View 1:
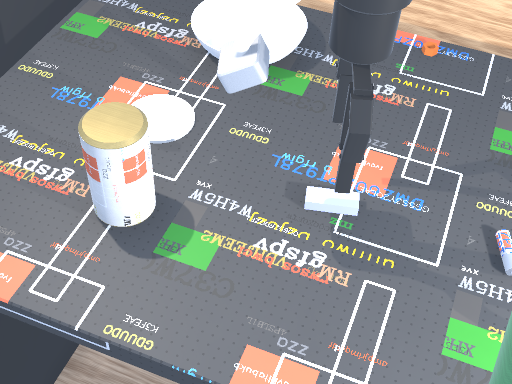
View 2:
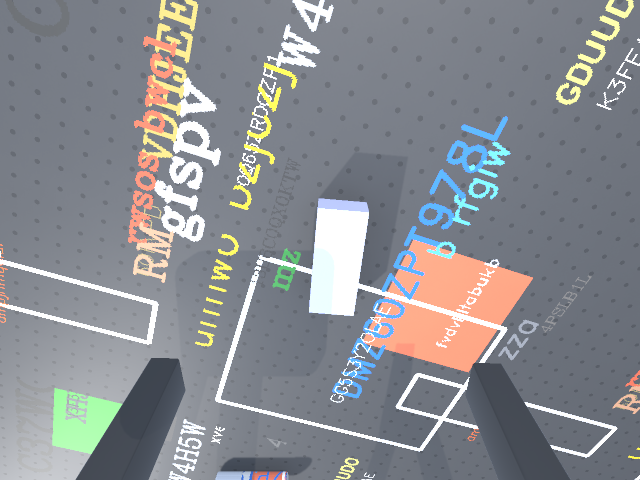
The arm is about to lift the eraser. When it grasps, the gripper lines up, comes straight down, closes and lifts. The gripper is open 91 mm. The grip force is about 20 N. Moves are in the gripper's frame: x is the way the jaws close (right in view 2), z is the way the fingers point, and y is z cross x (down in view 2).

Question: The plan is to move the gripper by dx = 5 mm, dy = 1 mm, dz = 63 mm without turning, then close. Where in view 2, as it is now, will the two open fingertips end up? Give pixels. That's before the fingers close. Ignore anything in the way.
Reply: (239, 274) and (436, 276)

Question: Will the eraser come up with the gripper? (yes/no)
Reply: no

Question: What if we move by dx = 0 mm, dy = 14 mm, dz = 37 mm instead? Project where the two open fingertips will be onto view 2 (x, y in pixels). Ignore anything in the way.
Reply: (217, 334) and (434, 337)
